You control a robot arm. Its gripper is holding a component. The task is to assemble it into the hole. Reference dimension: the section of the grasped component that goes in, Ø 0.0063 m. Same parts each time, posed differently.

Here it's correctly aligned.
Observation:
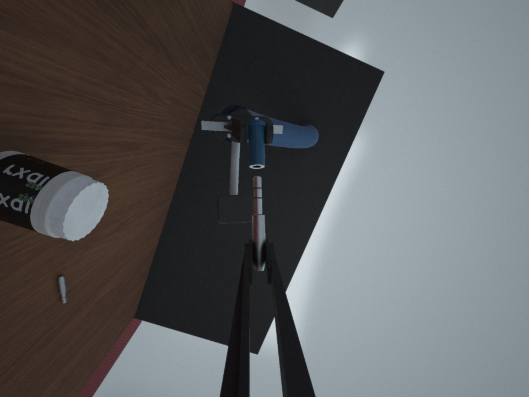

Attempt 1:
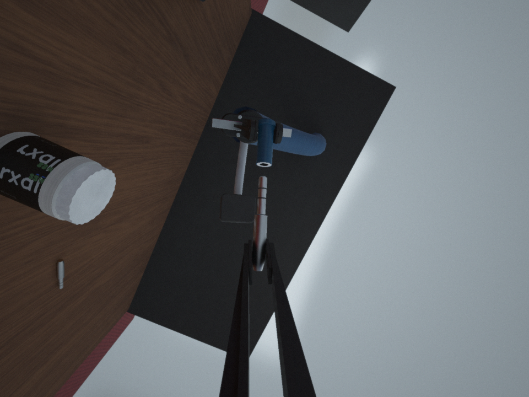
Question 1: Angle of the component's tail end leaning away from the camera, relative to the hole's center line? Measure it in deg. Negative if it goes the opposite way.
1
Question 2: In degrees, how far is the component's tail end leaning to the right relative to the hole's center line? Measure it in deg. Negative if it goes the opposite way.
0
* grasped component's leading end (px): (263, 176)
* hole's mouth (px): (264, 164)
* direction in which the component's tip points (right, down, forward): [0.05, -0.99, 0.15]

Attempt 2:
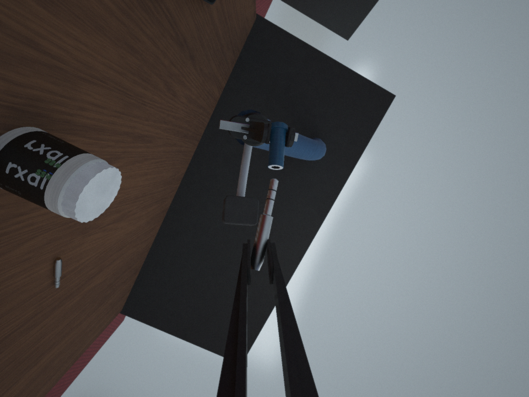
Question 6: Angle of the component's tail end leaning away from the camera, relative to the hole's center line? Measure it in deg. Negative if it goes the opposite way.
-3
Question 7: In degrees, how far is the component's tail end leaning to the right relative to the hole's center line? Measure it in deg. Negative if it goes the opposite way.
-8
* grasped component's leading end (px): (274, 179)
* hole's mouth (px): (275, 167)
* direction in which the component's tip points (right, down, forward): [0.22, -0.95, 0.22]

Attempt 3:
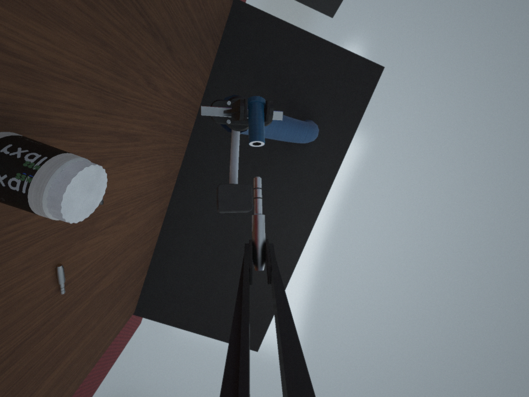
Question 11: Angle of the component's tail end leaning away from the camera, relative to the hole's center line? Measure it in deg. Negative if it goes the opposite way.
-3
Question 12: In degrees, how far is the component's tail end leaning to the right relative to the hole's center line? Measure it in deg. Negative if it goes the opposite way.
0
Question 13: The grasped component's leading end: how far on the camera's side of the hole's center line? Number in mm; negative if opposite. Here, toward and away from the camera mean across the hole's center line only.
-7.8
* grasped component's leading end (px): (257, 177)
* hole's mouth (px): (256, 143)
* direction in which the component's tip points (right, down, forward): [-0.03, -0.98, 0.20]

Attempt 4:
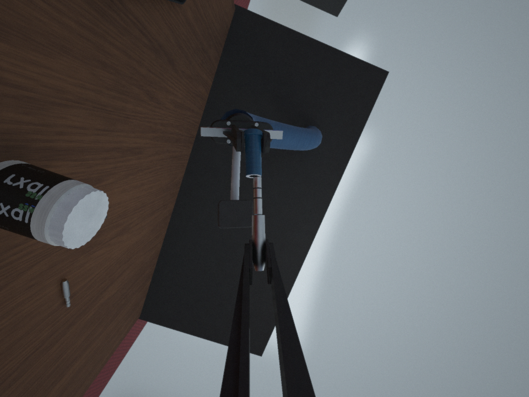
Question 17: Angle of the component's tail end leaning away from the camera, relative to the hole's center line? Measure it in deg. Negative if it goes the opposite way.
0
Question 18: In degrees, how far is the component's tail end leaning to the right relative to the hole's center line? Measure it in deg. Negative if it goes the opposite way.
0
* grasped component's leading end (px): (257, 176)
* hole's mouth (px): (253, 176)
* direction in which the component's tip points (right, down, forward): [-0.03, -0.99, 0.13]

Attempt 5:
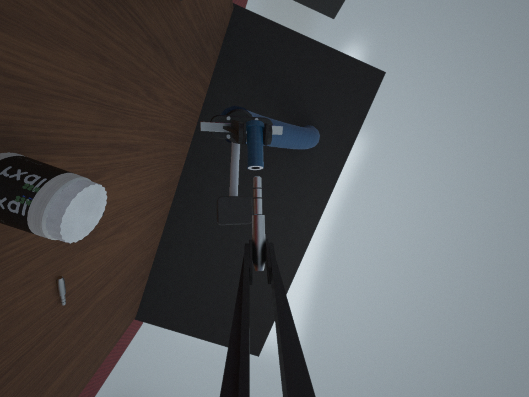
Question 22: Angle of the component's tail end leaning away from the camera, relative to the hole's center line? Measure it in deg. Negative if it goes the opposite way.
0
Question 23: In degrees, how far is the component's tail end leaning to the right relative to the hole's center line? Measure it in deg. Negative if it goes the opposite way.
0
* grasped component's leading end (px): (257, 176)
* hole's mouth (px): (255, 167)
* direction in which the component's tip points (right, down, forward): [-0.03, -0.99, 0.15]

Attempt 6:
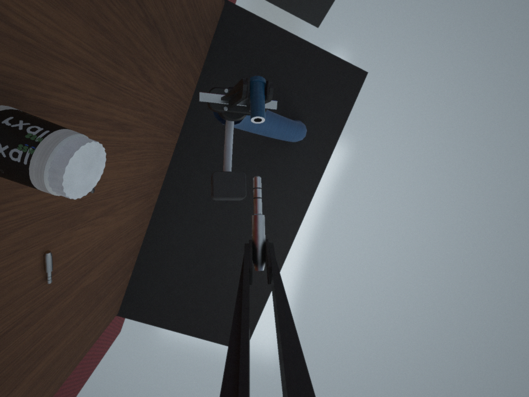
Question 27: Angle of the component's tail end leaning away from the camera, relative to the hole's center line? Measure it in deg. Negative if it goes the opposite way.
0
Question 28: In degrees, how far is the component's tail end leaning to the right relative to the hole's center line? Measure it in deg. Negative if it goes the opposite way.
0
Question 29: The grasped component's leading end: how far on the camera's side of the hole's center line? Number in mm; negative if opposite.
4.1
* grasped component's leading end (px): (257, 176)
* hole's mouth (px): (257, 120)
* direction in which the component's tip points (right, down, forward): [-0.03, -0.99, 0.16]

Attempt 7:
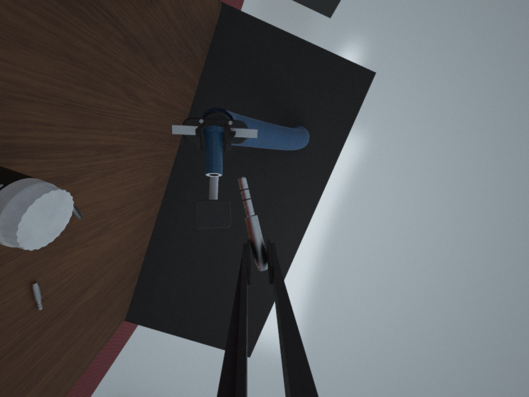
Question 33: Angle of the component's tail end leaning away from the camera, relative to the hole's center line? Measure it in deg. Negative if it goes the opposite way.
4
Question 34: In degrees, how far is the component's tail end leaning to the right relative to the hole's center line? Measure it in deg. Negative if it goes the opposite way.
13
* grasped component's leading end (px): (241, 177)
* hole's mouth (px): (214, 174)
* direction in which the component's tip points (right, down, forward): [-0.23, -0.97, 0.04]
